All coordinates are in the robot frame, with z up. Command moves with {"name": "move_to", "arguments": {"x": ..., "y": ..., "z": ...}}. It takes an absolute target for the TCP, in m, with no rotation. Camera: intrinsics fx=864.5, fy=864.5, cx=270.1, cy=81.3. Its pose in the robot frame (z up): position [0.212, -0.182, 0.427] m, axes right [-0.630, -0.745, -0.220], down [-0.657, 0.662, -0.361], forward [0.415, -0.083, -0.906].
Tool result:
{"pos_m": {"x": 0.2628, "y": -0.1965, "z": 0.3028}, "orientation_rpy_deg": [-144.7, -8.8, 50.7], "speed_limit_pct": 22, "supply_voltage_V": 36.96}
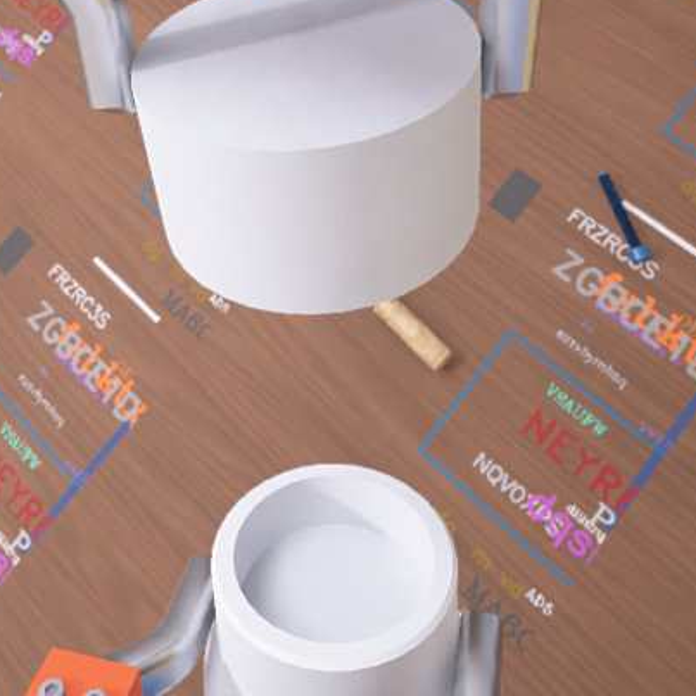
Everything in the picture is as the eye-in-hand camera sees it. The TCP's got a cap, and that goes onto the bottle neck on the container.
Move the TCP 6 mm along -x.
{"name": "move_to", "arguments": {"x": 0.2568, "y": -0.1965, "z": 0.3028}}
